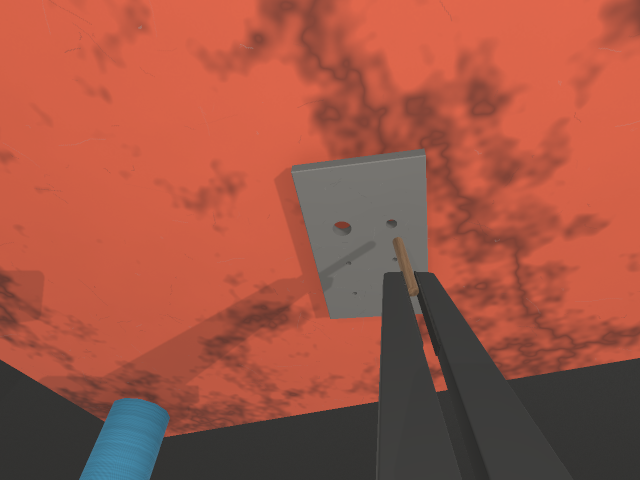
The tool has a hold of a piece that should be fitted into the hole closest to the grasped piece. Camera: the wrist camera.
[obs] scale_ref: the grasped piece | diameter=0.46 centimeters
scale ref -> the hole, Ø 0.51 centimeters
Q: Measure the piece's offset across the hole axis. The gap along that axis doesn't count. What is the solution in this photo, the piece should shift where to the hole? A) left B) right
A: A
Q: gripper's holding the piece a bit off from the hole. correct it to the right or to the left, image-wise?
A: to the left
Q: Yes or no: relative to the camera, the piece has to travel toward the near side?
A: Yes
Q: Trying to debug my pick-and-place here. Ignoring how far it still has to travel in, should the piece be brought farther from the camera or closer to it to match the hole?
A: Closer
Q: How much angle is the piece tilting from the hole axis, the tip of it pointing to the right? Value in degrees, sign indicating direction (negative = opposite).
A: -6.1
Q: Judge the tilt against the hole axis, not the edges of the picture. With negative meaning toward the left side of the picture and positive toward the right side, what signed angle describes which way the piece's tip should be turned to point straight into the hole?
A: +6.1°
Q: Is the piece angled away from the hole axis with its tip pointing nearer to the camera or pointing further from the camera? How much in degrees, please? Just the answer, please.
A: 8.5° further
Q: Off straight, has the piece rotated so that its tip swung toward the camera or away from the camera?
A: Away from the camera
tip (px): (397, 241)
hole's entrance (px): (391, 223)
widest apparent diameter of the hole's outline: 12 px
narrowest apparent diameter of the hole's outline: 9 px
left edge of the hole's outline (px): (385, 224)
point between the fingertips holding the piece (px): (407, 276)
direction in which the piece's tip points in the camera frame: [0.00, -0.55, 0.84]
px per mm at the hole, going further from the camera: 1.7
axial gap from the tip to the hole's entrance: 0.0094 m
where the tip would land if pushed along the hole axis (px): (396, 227)
